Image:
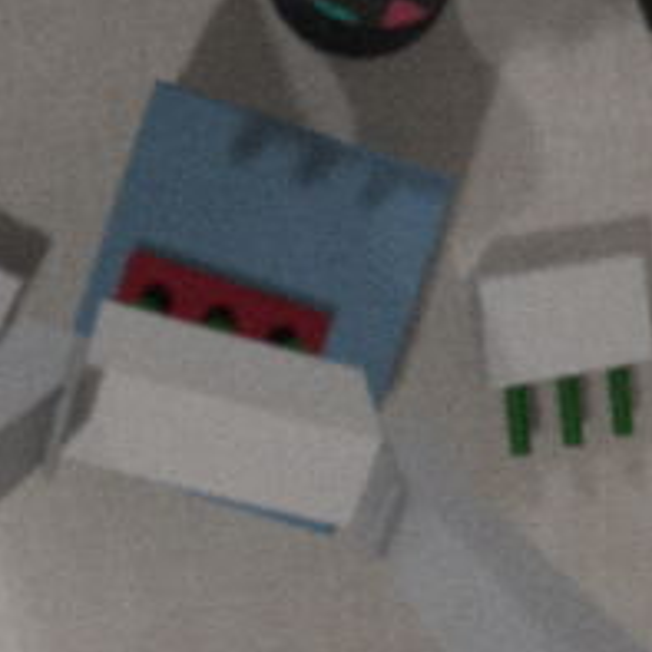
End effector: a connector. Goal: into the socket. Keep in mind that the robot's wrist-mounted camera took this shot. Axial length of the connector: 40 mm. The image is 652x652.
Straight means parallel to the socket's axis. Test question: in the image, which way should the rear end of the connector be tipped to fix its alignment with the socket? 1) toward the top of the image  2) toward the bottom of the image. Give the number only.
1
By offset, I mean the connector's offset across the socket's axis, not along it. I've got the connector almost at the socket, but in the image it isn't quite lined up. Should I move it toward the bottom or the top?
bottom
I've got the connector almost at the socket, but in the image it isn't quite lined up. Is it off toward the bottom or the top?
top
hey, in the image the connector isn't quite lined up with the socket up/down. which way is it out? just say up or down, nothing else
up
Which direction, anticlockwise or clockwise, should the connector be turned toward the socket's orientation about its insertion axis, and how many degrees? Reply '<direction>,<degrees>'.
clockwise,2
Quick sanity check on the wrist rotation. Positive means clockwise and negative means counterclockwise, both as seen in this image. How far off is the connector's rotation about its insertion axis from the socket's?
-2°
